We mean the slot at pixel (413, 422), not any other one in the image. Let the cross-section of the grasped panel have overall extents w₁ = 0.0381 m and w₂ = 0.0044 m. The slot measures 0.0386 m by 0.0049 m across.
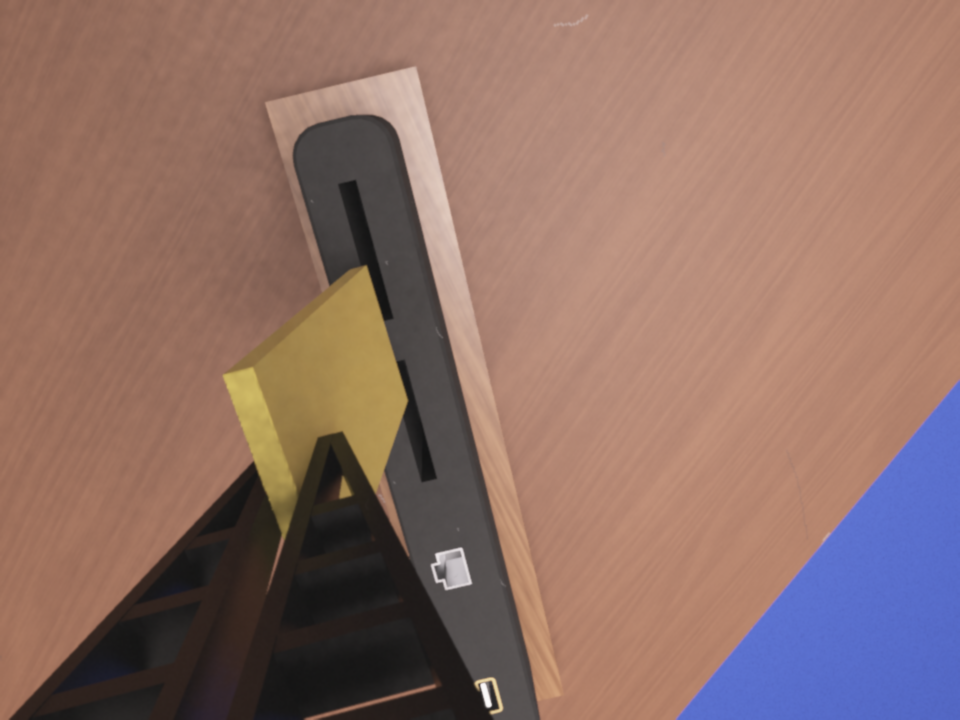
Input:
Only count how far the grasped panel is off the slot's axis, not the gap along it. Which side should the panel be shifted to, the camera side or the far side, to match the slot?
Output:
The far side, 27.4 mm.
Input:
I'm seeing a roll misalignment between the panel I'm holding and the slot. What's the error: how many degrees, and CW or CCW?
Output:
2° CCW
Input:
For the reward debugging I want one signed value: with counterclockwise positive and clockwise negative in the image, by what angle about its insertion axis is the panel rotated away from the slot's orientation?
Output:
2°
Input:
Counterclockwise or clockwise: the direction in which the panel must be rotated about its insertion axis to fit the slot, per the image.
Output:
clockwise
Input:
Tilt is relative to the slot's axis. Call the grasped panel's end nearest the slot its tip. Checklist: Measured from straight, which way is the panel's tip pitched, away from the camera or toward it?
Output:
The tip is pitched 2° away from the camera.
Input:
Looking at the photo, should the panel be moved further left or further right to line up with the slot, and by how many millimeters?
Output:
Further right, 12.1 mm
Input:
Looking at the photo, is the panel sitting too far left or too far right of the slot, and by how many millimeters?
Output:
Too far left, 12.1 mm
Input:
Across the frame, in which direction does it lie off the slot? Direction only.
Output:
left
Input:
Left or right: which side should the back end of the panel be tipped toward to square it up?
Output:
Right
